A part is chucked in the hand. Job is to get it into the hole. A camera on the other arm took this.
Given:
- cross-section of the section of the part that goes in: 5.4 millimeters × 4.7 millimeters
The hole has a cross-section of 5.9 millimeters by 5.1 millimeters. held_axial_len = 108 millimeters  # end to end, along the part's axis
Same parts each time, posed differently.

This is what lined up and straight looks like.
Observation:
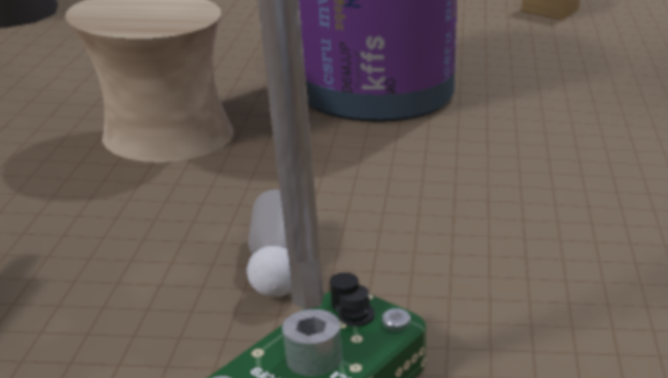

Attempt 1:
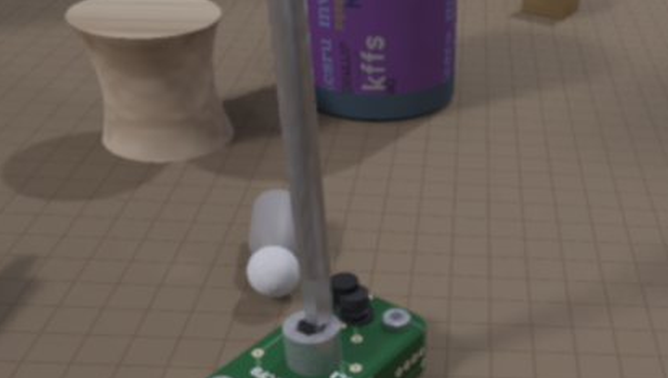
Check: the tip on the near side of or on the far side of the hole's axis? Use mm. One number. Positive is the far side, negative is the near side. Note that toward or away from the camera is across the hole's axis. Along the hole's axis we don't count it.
2
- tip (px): (319, 318)
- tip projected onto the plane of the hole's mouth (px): (319, 319)

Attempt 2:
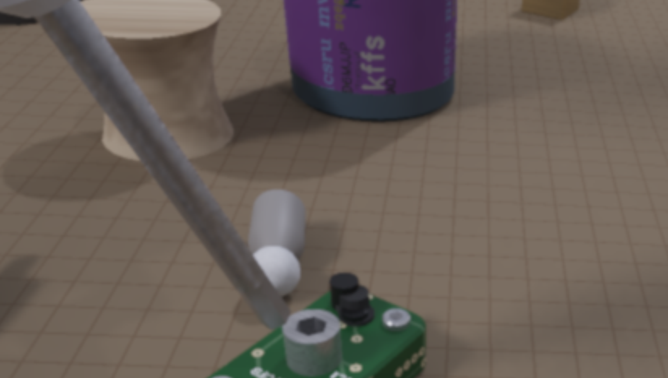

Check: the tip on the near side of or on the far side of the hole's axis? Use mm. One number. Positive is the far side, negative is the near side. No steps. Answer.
-2
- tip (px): (277, 319)
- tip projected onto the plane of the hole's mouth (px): (279, 336)

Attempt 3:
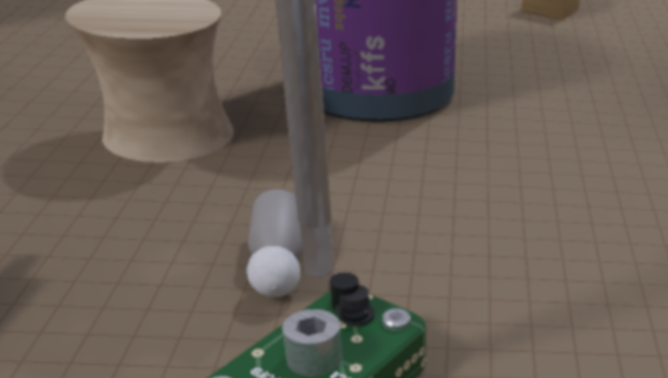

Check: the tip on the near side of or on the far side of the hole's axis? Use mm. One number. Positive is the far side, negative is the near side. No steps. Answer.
1
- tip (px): (319, 270)
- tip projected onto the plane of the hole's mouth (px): (323, 321)

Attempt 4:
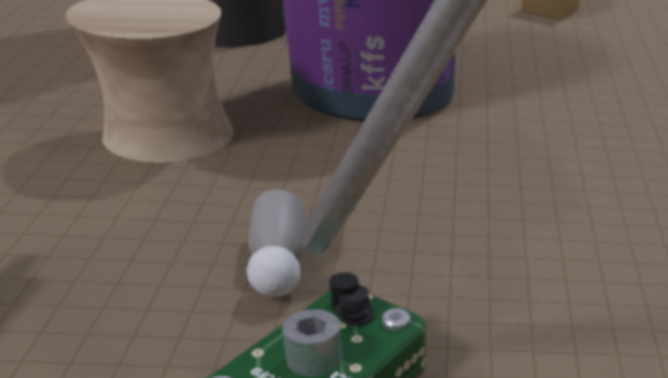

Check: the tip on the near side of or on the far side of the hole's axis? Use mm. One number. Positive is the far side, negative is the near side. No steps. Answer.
2
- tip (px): (313, 242)
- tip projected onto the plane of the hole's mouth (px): (320, 318)

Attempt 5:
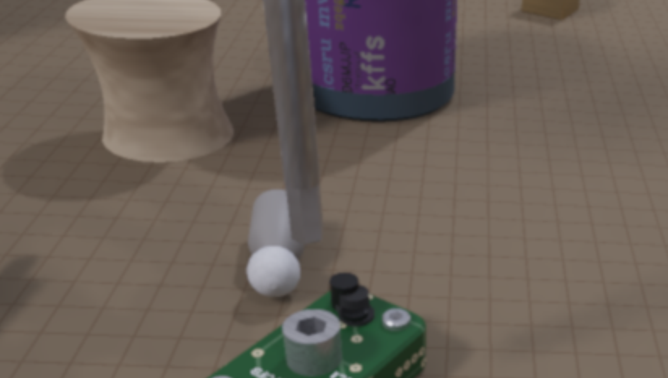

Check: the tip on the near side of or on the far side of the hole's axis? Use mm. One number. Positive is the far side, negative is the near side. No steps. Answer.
-3
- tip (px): (308, 236)
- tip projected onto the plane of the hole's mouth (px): (317, 335)

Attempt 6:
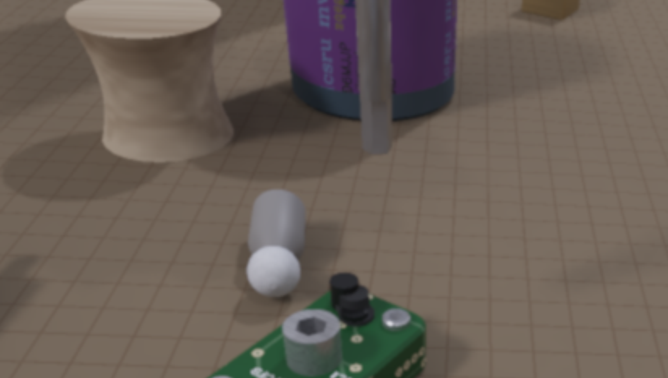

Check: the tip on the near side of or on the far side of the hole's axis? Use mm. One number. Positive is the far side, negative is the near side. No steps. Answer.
18
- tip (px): (377, 149)
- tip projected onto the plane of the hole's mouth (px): (381, 267)

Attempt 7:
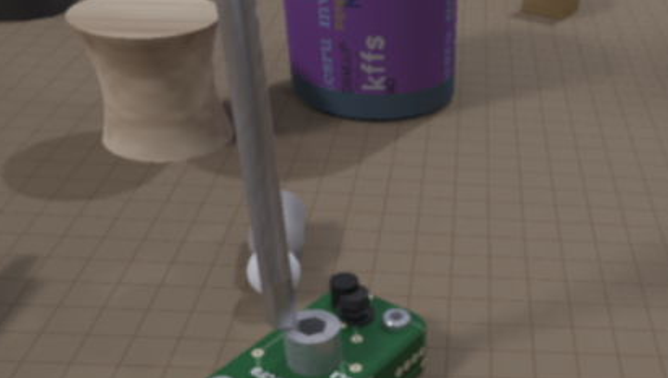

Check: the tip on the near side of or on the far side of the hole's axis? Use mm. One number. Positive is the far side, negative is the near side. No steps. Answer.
1
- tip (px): (282, 322)
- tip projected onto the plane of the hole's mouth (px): (282, 323)
